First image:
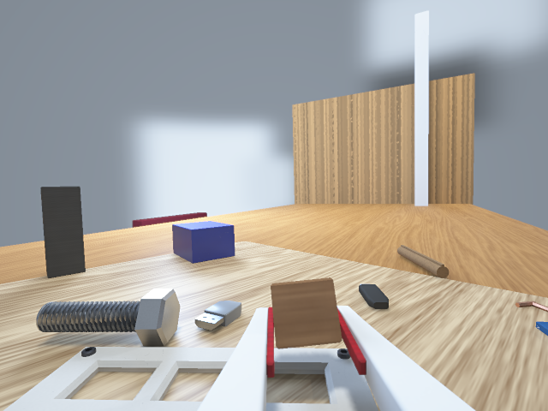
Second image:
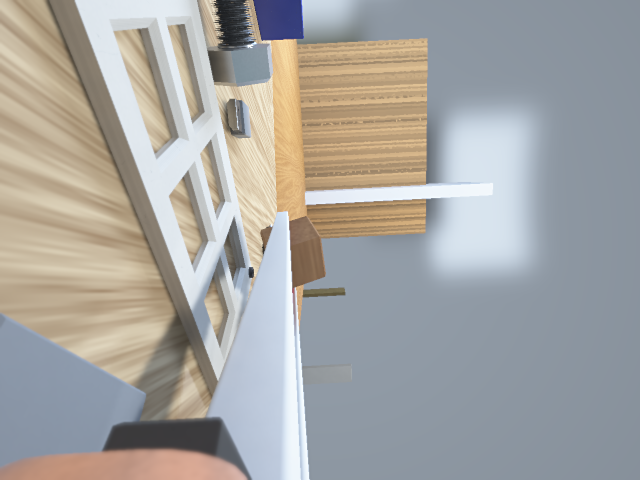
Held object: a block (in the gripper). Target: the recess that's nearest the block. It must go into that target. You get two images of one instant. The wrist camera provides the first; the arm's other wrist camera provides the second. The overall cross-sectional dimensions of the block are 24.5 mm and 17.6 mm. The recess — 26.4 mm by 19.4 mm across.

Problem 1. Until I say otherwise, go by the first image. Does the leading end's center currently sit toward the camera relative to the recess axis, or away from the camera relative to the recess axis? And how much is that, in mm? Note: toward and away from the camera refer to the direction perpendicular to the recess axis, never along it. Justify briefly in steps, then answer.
The first image: leading end at [307, 341], recess at [293, 380]
The second image: leading end at [269, 261], recess at [236, 258]
Let g be the gap along the axis, d the offset away from the first image's camera, and s the offset to the right in the first image
s ≈ 5.8 mm
In the first image it looks 13.1 mm out along the axis: 0.82 g + 0.57 d - 0.02 s = 13.1
In the second image it looks 2.5 mm across the axis (down is positive): -0.59 d + 0.81 s = 2.5
Solving: g = 13.5 mm, d = 3.7 mm
=> Away, 3.7 mm

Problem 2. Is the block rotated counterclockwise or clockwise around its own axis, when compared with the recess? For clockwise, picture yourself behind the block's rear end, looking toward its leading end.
Counterclockwise

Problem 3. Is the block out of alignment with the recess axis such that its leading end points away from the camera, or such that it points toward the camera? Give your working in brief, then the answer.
If it were straight, the block would be seen about 61° from end-on
It's seen about 79° from end-on
Its rear end leans 79 - 61 = 18° away from the camera, so its leading end points toward the camera
=> Toward

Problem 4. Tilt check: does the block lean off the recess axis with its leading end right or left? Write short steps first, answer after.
Leading end at [307, 341]
20 mm back along its center line: [300, 289]
If it were straight, that would be at [306, 292]
The difference has a component of 4.9 px left
At about 2.49 px/mm, that's 4.9 / 2.49 = 2.0 mm
Its rear end leans asin(2.0 / 20) = 6° that way, so its leading end points right
=> Right
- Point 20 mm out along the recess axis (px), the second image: [281, 255]
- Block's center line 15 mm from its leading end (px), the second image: [300, 251]
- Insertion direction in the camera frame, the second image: [-1.00, 0.05, -0.01]
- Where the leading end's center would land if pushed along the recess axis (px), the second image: [239, 263]
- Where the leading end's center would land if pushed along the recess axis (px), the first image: [307, 374]
